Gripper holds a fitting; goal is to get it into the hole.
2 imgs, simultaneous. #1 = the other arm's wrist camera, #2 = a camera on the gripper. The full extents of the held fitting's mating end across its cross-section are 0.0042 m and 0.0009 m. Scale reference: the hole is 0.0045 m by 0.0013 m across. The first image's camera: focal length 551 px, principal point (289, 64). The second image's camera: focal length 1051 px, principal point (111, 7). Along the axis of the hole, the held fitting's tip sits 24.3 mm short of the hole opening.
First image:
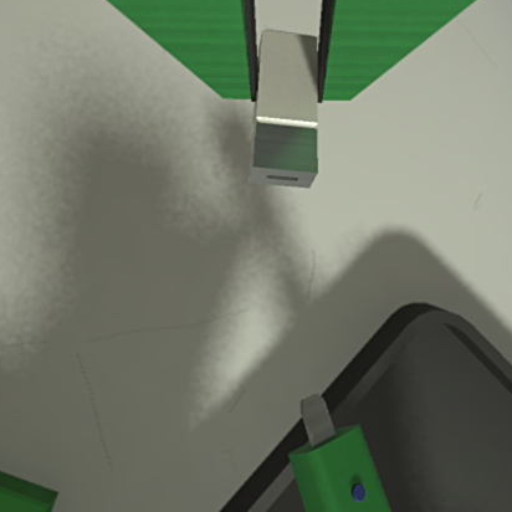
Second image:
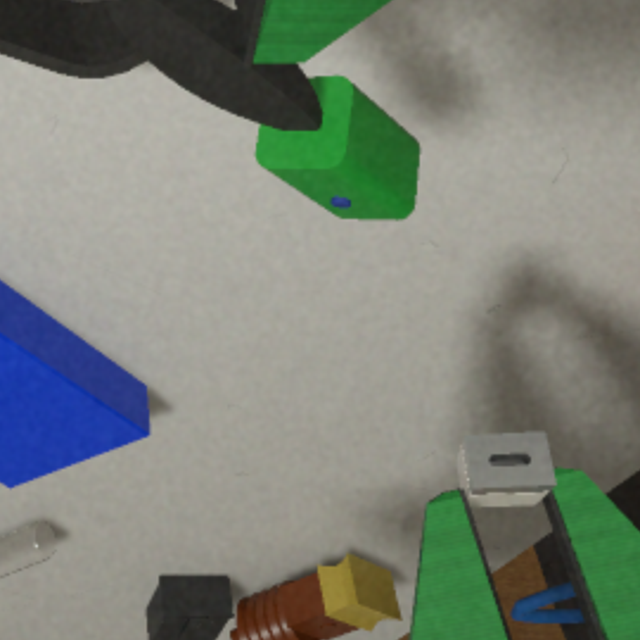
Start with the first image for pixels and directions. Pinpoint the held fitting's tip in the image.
(309, 396)
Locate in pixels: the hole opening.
(282, 178)
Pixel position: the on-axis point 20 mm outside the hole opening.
(276, 338)
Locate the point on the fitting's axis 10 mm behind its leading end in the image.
(335, 473)
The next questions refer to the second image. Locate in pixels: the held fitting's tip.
(397, 194)
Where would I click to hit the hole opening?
(509, 459)
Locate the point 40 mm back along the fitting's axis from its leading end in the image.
(194, 38)
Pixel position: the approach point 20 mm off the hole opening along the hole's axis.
(527, 432)
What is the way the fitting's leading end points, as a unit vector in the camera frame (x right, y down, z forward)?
[0.59, 0.43, 0.68]
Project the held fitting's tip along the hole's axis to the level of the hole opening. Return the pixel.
(398, 261)
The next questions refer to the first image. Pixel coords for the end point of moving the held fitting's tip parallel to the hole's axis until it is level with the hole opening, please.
(310, 234)
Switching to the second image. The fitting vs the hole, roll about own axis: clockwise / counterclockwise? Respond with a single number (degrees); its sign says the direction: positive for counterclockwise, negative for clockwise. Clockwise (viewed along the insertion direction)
-15
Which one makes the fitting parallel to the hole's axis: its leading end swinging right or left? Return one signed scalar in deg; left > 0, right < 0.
23
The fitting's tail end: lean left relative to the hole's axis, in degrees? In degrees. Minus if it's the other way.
23
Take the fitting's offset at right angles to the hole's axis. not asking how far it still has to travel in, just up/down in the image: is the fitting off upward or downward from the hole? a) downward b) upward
b
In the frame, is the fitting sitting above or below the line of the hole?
Above
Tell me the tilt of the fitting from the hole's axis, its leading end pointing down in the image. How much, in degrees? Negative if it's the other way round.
2
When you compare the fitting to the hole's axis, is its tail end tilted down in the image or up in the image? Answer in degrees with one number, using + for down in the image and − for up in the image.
-2
